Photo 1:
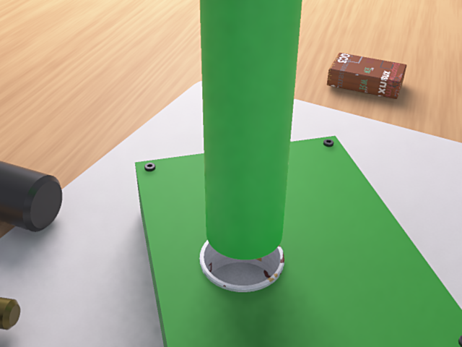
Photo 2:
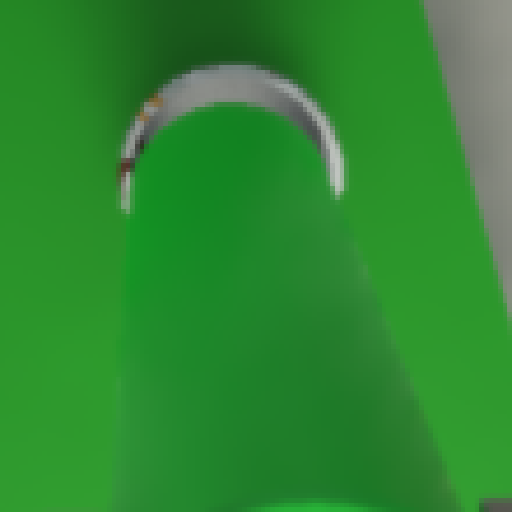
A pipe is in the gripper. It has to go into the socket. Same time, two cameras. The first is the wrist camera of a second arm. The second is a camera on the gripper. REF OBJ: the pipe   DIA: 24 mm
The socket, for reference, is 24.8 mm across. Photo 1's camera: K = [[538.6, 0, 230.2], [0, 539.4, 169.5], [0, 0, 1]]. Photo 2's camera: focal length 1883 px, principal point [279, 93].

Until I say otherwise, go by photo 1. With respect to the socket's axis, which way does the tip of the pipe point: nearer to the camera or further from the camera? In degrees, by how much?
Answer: nearer, 1.0 degrees
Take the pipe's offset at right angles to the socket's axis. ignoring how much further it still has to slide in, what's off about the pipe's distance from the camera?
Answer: it's too far
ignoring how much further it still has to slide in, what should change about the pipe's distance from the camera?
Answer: make it closer
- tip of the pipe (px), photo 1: [244, 232]
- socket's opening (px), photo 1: [242, 255]
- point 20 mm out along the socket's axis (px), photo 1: [243, 209]
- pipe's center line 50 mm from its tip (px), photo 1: [248, 89]
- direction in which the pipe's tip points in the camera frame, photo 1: [-0.01, 0.81, 0.59]
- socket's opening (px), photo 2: [231, 176]
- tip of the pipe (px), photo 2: [230, 202]
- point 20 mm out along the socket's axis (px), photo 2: [237, 214]
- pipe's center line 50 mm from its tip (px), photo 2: [251, 335]
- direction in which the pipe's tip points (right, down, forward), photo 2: [-0.06, -0.19, 0.98]
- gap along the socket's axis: 9 mm
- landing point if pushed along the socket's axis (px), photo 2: [227, 185]
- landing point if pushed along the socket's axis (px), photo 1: [243, 253]
